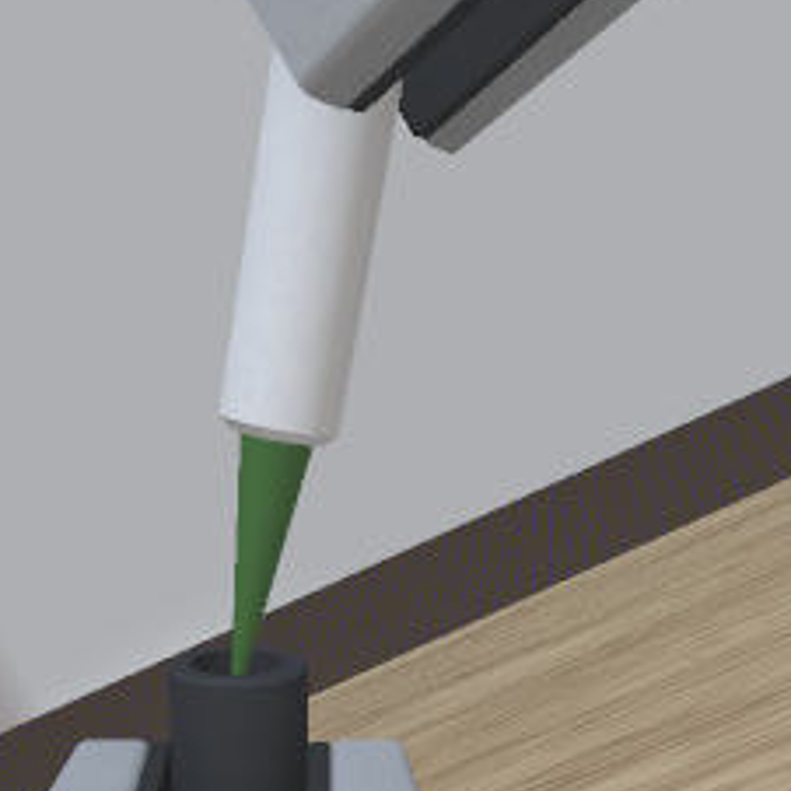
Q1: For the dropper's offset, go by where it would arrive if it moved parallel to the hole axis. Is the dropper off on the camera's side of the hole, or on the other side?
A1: the camera's side

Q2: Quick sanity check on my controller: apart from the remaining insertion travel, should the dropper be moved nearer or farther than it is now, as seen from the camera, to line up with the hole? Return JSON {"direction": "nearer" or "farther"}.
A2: {"direction": "farther"}

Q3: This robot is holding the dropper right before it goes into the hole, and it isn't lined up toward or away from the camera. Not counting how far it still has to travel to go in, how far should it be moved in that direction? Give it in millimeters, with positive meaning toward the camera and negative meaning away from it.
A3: -7 mm

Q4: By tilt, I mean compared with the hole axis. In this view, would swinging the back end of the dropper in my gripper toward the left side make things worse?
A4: No

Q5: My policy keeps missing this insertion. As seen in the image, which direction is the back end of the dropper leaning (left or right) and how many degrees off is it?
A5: Right, 10 degrees

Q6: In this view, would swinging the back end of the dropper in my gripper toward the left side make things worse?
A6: No
